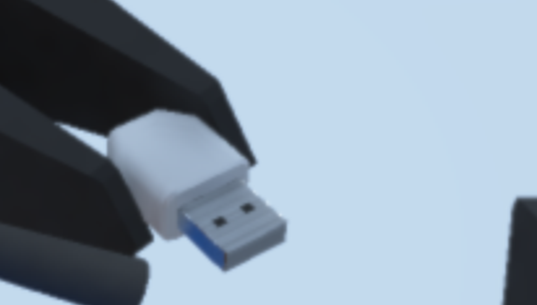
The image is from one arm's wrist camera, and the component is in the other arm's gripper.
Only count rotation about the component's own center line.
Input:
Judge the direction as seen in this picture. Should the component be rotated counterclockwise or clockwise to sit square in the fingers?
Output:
counterclockwise
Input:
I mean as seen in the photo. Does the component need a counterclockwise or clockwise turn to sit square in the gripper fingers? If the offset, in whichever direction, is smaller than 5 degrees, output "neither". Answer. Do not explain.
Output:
counterclockwise
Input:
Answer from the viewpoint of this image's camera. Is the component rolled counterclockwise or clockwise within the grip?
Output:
clockwise
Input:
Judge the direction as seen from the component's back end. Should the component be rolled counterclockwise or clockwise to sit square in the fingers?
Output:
clockwise
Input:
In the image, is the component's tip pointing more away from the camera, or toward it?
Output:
toward
